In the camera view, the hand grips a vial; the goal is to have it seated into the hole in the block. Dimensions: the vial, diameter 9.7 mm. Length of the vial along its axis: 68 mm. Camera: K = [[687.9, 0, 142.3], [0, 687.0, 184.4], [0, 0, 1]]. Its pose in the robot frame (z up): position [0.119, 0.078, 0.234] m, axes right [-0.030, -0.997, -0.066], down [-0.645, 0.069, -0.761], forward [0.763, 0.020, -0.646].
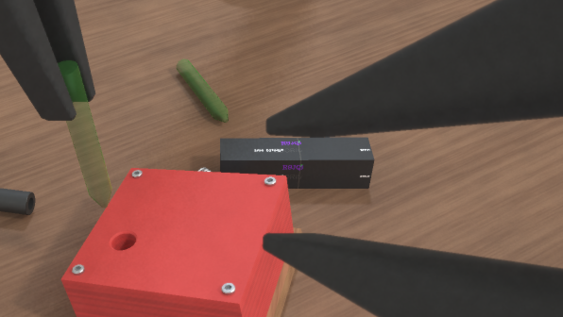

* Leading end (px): [104, 206]
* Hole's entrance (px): [123, 240]
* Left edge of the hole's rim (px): [111, 244]
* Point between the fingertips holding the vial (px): [70, 109]
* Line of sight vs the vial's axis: 48 deg
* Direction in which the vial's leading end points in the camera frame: [0.17, 0.73, 0.66]
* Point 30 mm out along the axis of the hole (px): [104, 183]
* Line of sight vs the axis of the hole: 51 deg
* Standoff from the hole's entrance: 12 mm
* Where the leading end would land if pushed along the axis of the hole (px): [112, 227]
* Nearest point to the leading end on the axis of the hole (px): [116, 218]
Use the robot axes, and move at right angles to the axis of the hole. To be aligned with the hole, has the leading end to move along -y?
Yes
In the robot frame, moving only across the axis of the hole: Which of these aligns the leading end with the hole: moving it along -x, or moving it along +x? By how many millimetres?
10 mm -x
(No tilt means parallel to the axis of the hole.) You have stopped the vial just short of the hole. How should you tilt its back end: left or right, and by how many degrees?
Left, 2°
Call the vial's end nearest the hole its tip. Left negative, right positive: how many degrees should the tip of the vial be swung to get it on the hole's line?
2°
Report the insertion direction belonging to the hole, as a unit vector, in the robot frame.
[-0.07, -0.16, -0.98]
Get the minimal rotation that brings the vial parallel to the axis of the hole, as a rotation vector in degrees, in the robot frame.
[-3, 5, -1]
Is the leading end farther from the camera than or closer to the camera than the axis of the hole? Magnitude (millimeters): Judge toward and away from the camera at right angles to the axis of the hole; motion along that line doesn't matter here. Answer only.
11 mm farther
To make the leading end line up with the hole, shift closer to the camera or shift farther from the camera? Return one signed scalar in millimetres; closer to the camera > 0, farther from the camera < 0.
11
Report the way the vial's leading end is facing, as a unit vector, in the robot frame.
[0.03, -0.11, -0.99]
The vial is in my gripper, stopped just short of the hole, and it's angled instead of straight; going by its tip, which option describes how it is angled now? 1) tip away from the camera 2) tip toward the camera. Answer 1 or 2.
1
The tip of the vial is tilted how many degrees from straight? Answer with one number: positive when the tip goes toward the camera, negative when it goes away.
-6°
